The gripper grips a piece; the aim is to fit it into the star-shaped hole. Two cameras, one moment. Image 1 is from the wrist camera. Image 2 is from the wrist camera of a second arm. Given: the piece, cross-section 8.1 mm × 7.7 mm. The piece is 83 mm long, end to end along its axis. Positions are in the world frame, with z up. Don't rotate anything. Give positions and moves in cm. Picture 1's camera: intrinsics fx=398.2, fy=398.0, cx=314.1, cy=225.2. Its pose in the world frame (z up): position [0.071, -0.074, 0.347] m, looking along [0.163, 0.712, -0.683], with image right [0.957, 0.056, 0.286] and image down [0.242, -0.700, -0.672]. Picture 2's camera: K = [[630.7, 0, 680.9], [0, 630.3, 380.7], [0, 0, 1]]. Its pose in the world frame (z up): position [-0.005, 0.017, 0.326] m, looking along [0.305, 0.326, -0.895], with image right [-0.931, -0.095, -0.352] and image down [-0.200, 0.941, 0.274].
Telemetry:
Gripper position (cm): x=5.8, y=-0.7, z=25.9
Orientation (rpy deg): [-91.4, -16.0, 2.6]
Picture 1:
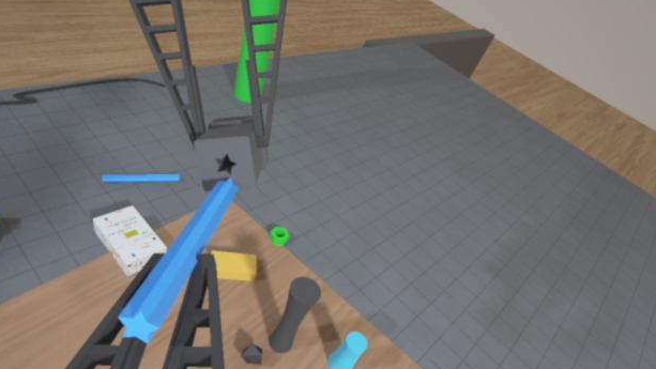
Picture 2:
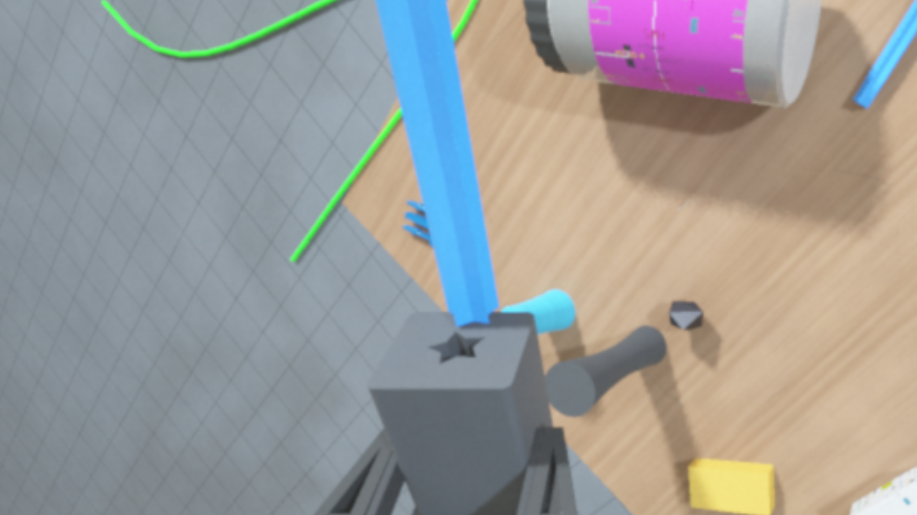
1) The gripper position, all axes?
x=5.8, y=-0.7, z=25.9
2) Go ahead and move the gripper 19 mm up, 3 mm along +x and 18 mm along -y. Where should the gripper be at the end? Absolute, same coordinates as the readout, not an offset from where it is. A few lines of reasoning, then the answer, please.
Now at x=5.8, y=-0.7, z=25.9
Move by x=0.3, y=-1.8, z=1.9
x: 5.8 + 0.3 = 6.1
y: -0.7 - 1.8 = -2.5
z: 25.9 + 1.9 = 27.8
Answer: x=6.1, y=-2.5, z=27.8
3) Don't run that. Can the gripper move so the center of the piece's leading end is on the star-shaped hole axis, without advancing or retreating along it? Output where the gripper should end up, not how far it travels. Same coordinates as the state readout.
x=5.5, y=-0.4, z=26.7
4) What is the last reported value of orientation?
[-91.4, -16.0, 2.6]
